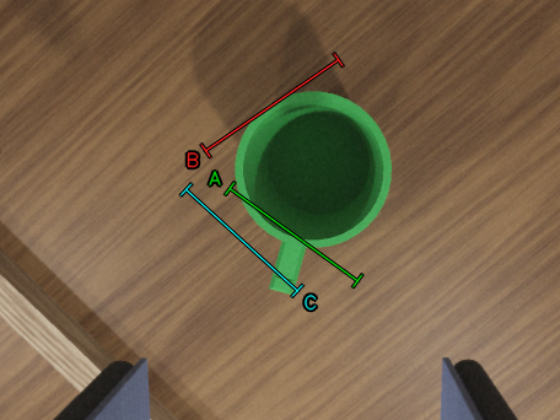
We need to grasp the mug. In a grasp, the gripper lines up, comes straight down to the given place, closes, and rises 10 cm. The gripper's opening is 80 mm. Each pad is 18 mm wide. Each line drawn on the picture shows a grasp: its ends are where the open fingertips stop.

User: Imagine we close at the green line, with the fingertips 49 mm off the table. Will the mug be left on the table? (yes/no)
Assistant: no
